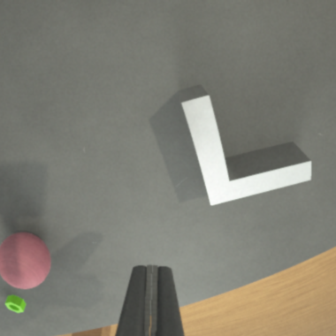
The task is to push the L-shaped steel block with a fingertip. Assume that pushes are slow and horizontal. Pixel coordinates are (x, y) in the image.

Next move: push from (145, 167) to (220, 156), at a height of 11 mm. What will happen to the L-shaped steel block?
It slides along with almost no turn.
